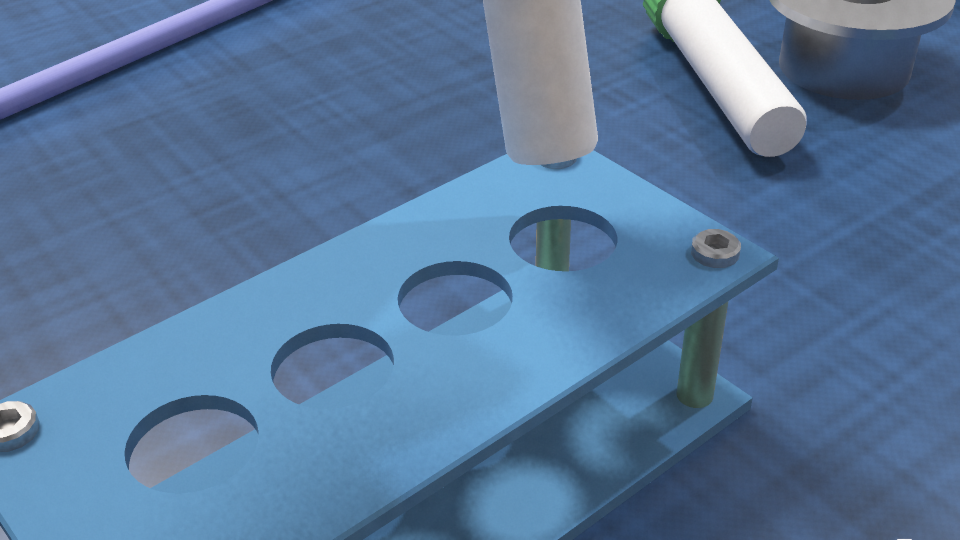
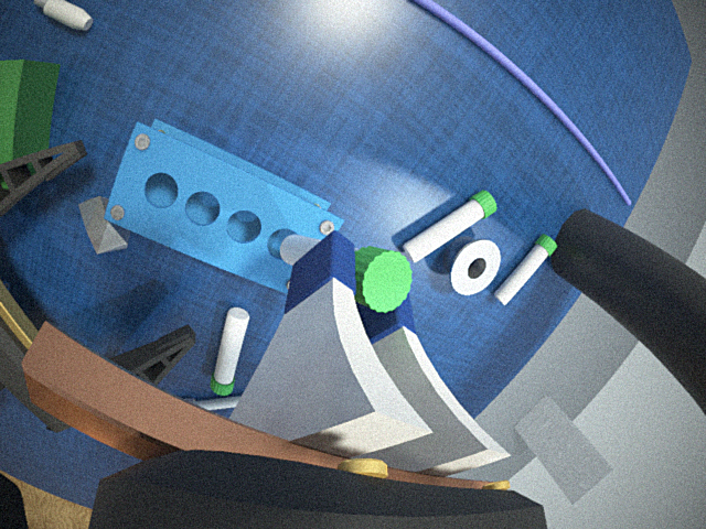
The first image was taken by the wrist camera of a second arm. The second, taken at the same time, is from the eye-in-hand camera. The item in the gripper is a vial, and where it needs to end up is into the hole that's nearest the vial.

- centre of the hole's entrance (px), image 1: x=563, y=237
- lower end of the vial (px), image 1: x=553, y=153
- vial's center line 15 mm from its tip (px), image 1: x=535, y=30
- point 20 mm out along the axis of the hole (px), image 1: x=568, y=98
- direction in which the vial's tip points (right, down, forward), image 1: [0.16, 0.93, 0.32]
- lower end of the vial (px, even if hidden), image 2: x=293, y=249
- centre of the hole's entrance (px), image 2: x=284, y=244
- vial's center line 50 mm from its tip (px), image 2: x=374, y=277
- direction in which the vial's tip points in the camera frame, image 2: [-0.52, -0.16, 0.84]
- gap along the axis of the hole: 10 mm
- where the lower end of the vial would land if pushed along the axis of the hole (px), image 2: x=290, y=238
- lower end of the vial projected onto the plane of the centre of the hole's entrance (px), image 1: x=551, y=222
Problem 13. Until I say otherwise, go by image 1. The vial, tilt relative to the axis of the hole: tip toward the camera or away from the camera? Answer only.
toward
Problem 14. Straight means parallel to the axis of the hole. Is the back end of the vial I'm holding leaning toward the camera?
No.
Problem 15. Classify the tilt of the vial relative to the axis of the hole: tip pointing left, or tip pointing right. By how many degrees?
right, 10°
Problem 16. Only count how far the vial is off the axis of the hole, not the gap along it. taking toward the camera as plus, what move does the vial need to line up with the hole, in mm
+3 mm
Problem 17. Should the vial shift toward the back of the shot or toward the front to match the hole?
Toward the front
